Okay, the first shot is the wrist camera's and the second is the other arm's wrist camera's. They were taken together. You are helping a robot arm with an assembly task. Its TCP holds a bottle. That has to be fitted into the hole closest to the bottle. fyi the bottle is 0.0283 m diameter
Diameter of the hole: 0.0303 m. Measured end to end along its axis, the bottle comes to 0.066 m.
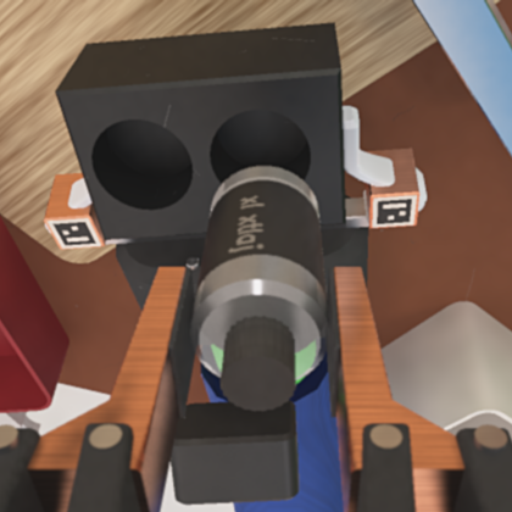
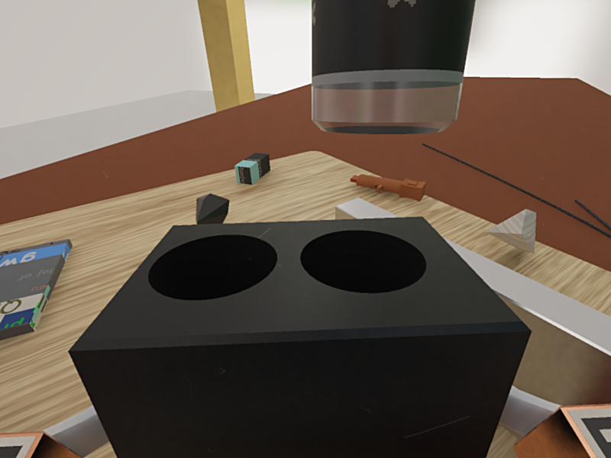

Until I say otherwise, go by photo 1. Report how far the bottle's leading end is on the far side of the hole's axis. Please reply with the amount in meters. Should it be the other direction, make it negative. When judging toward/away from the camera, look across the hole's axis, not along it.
0.000

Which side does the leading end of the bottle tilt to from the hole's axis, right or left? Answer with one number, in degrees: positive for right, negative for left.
0

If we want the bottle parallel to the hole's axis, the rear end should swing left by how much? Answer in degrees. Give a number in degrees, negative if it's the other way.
0

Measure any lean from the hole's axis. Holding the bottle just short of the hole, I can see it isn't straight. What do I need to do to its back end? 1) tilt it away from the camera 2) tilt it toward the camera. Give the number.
1

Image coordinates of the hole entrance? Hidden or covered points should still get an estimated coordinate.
(260, 158)

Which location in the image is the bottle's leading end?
(265, 212)

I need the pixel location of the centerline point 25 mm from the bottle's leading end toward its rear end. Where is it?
(263, 264)

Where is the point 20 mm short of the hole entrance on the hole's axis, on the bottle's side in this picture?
(257, 193)

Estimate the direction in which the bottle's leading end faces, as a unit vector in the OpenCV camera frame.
[-0.01, -0.62, 0.78]

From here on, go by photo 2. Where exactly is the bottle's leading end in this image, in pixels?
(380, 129)

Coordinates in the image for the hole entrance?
(361, 256)

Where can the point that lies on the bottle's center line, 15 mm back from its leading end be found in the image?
(386, 46)

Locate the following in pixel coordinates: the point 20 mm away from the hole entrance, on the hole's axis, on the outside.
(365, 177)

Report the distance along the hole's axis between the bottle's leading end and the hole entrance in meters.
0.030 m

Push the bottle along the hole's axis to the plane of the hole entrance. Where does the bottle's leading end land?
(371, 256)

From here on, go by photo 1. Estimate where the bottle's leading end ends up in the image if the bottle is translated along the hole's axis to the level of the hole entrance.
(268, 158)

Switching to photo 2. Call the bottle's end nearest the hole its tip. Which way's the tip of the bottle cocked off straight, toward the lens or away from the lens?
Toward

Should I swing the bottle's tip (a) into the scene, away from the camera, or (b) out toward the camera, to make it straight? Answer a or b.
a
